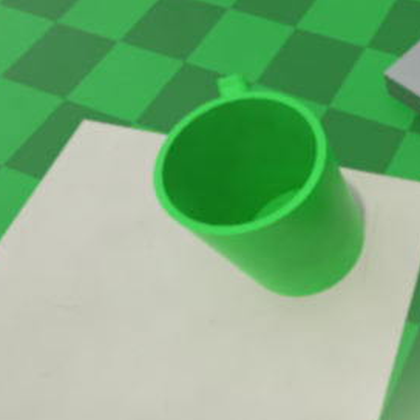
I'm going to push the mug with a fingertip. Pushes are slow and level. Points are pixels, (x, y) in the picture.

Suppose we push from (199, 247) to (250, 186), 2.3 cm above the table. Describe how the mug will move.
It slides, and turns clockwise by about 15° (seen from above).
